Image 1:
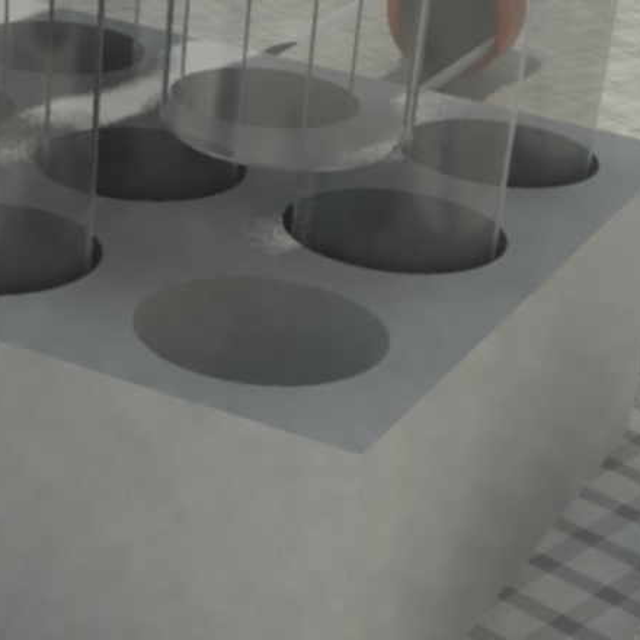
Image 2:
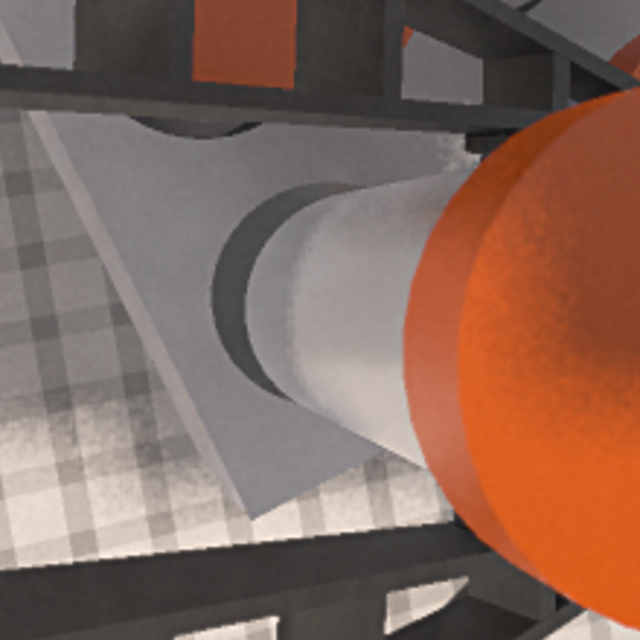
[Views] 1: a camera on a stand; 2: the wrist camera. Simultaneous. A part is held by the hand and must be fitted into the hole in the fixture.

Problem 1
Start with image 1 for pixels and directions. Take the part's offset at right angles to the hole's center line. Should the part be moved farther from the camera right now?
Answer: Yes
